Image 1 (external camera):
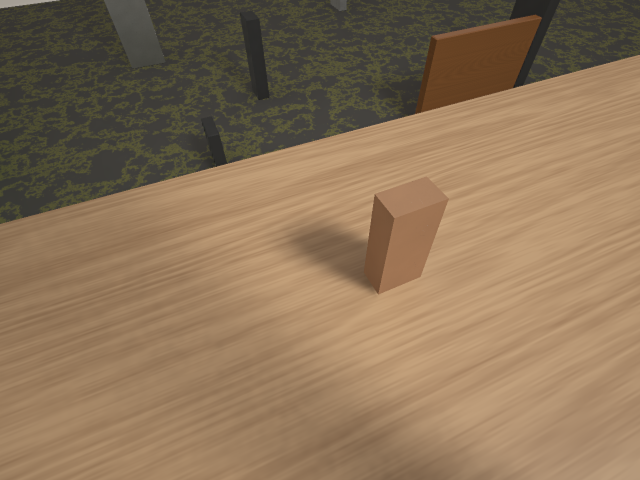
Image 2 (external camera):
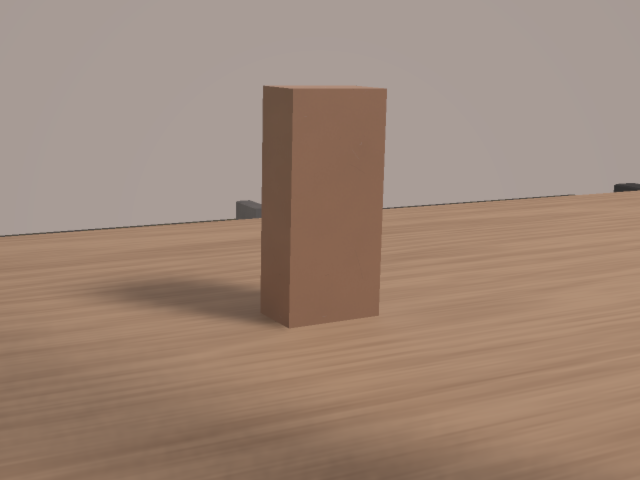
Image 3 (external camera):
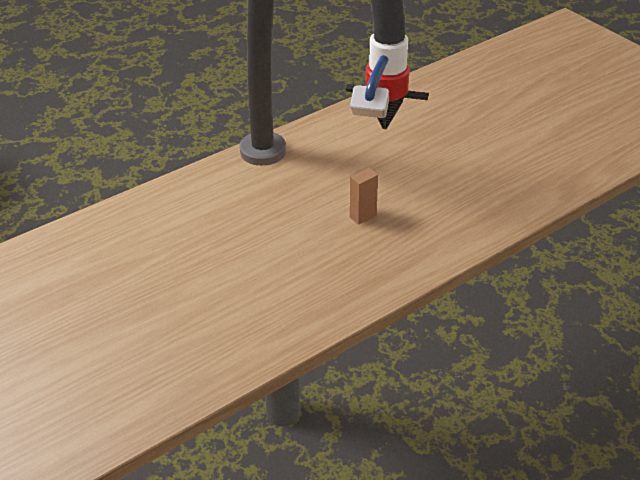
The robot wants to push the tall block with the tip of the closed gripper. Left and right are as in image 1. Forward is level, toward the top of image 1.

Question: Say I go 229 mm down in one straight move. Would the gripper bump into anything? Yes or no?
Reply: No
